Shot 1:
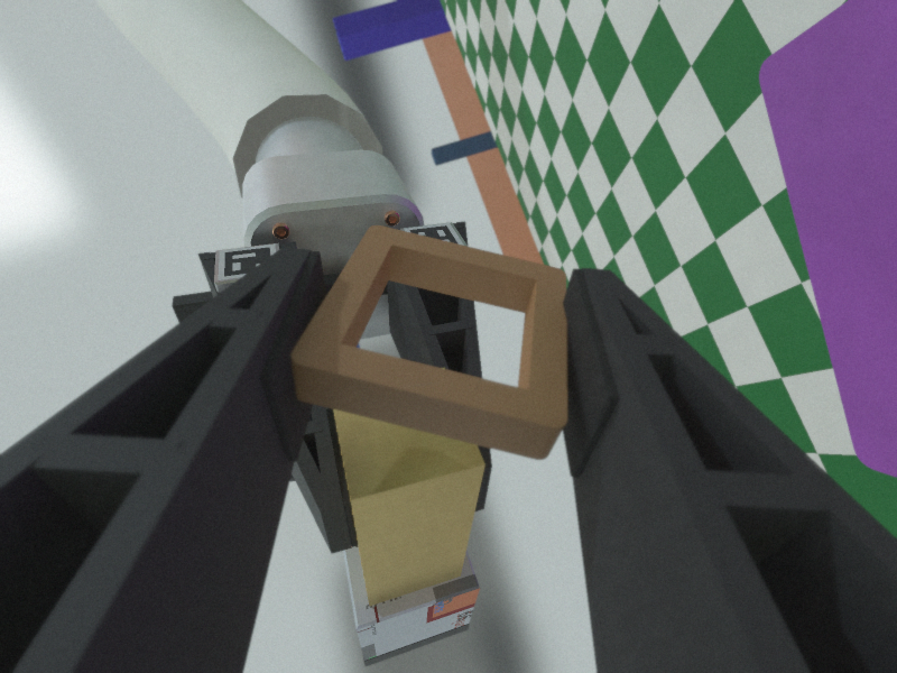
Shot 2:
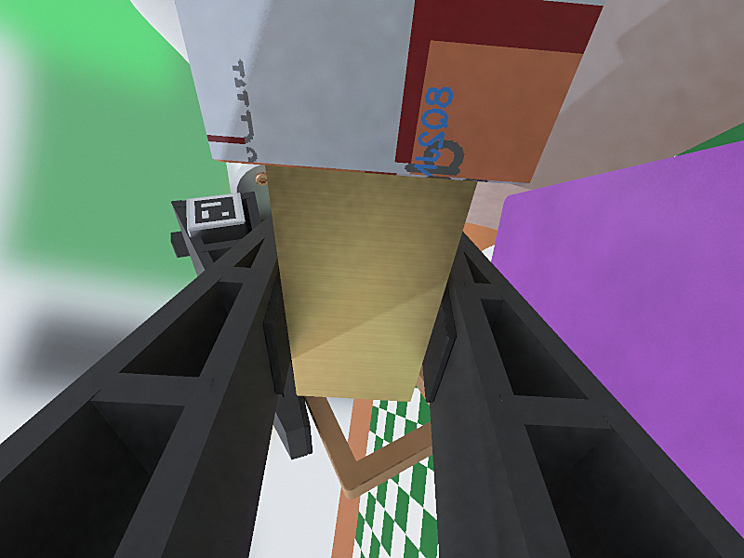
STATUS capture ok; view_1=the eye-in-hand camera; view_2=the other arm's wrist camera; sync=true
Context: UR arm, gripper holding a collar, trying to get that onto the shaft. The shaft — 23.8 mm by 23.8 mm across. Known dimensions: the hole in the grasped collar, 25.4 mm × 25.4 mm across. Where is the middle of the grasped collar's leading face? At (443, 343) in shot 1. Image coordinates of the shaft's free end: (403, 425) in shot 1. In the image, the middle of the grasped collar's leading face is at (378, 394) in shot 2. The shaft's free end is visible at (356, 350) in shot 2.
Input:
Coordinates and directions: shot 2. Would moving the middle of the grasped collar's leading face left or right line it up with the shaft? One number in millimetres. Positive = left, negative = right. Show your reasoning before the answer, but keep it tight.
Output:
Leading end at (378, 394), shaft at (356, 350)
Gap along the axis ≈ 20.4 mm
Pushed straight on, it lands at (385, 352)
Its miss has a component of 29.1 px right
Scale that way ≈ 4.35 px/mm
Offset = 29.1 / 4.35 = 6.7 mm
So: 6.7

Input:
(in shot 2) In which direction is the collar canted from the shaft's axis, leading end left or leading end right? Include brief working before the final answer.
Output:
Leading end at (378, 394)
10 mm back along its center line: (379, 410)
If it were straight, that would be at (375, 411)
The difference has a component of 3.4 px right
At about 3.5 px/mm, that's 3.4 / 3.5 = 1.0 mm
Its tail end leans asin(1.0 / 10) = 6° that way, so its leading end points left
So: Left

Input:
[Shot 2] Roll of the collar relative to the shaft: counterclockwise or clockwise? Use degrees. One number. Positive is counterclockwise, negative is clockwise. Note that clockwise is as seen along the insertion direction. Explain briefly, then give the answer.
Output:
Across its leading end, its midline runs from (316, 425) to (434, 366)
Matched to the shaft, that would run from (312, 393) to (445, 394)
So it's rolled about 29° clockwise
So: -29

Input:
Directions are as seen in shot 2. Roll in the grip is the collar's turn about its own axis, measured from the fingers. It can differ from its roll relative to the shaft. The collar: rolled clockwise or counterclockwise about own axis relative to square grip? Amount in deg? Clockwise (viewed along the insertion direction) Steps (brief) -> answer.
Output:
Across its leading end, its midline runs from (316, 425) to (434, 366)
Square in the fingers, that would run from (313, 415) to (439, 374)
So it's rolled about 9° clockwise
So: Clockwise, 9 degrees

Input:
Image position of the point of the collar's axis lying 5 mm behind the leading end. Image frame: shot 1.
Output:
(448, 320)

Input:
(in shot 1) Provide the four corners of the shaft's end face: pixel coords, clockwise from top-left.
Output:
(329, 390), (444, 367), (485, 464), (350, 500)

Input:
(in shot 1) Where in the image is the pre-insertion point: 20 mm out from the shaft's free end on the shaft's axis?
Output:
(402, 352)

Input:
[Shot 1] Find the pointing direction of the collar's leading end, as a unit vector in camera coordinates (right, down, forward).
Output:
[-0.16, 0.72, 0.68]

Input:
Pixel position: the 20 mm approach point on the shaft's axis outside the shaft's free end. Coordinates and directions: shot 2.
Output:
(353, 392)

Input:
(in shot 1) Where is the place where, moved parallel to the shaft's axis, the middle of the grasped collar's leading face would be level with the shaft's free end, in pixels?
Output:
(437, 417)
